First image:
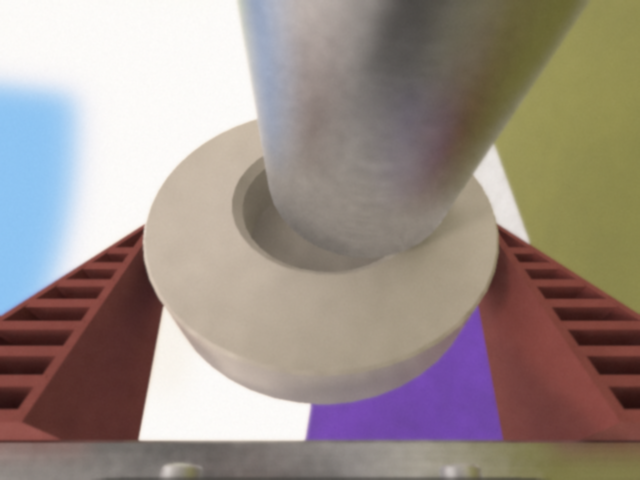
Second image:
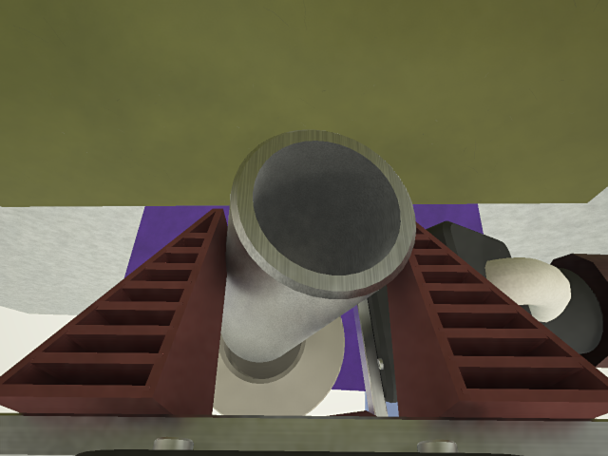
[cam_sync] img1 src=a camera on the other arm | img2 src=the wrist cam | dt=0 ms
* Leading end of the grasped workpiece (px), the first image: (360, 173)
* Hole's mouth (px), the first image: (327, 195)
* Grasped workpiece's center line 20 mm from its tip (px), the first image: (375, 100)
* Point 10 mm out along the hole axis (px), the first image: (328, 160)
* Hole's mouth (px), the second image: (262, 335)
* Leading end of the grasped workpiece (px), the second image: (260, 319)
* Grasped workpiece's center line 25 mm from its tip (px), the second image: (268, 306)
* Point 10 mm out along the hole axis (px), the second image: (259, 333)
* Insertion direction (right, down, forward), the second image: [0.00, 0.40, 0.91]
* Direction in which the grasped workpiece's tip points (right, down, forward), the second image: [-0.23, 0.44, 0.87]
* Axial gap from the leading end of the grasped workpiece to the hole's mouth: 6.9 mm
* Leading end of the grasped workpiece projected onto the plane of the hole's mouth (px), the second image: (262, 321)
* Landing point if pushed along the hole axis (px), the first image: (357, 196)
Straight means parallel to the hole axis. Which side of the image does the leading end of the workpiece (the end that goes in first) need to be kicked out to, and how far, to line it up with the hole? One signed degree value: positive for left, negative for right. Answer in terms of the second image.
-13.3°
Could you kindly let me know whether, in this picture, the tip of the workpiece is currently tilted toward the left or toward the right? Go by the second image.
The tip is tilted toward the left.
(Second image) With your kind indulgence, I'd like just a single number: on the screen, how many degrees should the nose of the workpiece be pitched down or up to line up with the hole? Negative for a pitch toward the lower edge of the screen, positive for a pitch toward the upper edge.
+3.0°
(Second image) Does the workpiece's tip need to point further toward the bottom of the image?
No
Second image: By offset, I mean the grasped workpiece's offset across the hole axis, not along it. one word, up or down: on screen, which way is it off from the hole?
up
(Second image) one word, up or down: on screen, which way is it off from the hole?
up
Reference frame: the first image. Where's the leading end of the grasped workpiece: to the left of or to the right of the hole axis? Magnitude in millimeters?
6.8 mm right
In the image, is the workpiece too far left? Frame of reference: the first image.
No
